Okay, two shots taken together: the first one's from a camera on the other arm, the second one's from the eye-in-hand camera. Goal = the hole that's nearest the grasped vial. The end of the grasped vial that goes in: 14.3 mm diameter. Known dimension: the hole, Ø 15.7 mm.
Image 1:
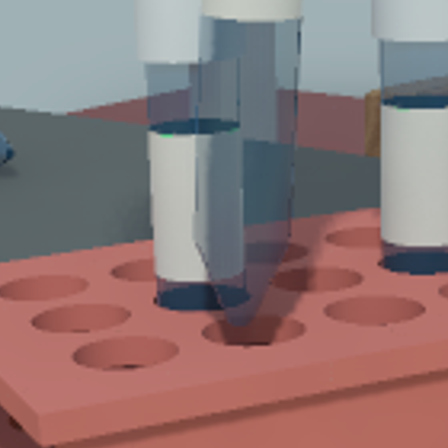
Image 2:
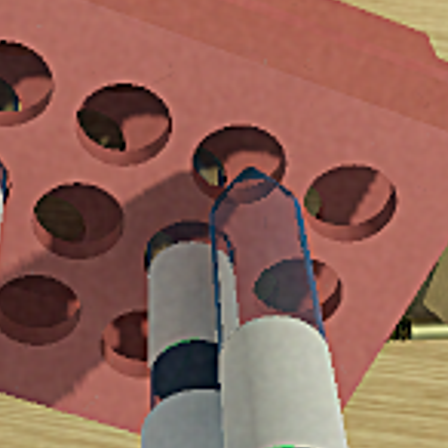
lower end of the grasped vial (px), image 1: (239, 322)
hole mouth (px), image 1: (253, 330)
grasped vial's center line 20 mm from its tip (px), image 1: (244, 192)
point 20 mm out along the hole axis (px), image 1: (248, 199)
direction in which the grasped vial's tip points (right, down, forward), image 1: [-0.07, 0.91, 0.40]
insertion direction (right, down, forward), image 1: [0.00, 0.93, 0.37]
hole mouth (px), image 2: (238, 165)
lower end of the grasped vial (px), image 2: (250, 176)
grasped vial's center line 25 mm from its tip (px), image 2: (261, 265)
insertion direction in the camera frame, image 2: [-0.01, -0.43, 0.90]
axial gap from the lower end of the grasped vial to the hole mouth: 1.6 mm
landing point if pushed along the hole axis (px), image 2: (249, 170)
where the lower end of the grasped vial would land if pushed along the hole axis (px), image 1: (240, 332)

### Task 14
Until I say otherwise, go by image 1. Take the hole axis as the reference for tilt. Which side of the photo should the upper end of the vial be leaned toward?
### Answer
The left.

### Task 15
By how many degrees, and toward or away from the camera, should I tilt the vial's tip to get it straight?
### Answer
2 degrees, toward the camera.

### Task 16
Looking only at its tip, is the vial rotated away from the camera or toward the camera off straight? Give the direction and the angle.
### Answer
Away from the camera, 2°

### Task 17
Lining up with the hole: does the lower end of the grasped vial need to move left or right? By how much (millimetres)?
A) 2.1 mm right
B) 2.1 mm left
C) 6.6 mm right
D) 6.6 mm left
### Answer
A

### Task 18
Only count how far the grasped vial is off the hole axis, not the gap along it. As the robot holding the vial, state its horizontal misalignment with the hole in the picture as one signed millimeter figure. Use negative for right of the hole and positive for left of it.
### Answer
+2.1 mm

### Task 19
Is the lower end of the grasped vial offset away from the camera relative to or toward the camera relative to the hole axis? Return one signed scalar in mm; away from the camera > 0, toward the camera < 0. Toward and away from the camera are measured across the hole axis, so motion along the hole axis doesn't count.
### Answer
-0.6

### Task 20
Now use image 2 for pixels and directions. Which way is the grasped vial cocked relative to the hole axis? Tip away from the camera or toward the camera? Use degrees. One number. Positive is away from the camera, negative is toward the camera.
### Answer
+4
